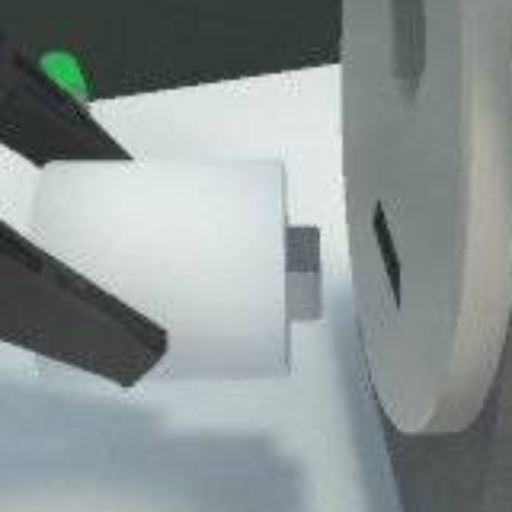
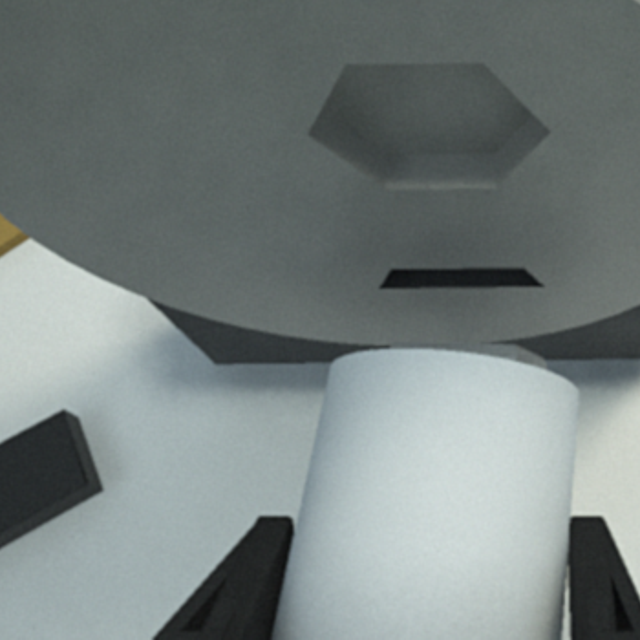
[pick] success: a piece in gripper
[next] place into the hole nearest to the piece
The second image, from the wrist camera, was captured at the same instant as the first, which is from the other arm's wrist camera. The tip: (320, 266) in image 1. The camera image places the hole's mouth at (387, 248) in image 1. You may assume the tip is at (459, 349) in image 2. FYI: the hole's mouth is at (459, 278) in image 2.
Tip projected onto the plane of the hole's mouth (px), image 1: (386, 264)
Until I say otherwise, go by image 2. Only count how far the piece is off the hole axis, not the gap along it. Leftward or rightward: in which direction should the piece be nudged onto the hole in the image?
Leftward
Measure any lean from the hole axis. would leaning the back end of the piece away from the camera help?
no
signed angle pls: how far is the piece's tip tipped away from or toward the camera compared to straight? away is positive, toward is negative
-4°
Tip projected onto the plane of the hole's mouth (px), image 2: (462, 286)
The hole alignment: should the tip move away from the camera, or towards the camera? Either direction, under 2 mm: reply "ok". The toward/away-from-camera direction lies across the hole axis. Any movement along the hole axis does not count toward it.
Towards
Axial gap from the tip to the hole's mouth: 13.8 mm
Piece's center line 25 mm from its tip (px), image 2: (441, 480)
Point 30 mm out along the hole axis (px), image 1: (242, 253)
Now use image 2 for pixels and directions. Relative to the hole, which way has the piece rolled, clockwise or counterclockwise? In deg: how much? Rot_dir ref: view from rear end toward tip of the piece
12° counterclockwise
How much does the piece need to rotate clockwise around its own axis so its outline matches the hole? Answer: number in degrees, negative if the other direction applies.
12
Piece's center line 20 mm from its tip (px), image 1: (223, 268)
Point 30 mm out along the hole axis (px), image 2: (453, 425)
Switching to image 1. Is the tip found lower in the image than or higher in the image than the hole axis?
Lower
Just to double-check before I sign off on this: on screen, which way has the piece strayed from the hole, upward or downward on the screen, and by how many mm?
Downward, 3.3 mm
